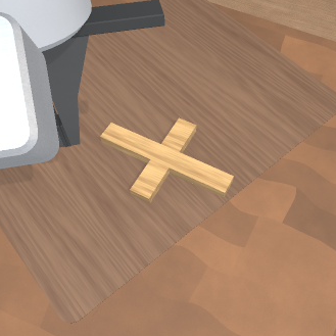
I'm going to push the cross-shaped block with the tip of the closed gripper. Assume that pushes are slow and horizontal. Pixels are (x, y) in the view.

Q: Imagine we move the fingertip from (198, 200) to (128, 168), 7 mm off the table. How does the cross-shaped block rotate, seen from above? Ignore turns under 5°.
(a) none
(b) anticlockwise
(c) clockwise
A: c
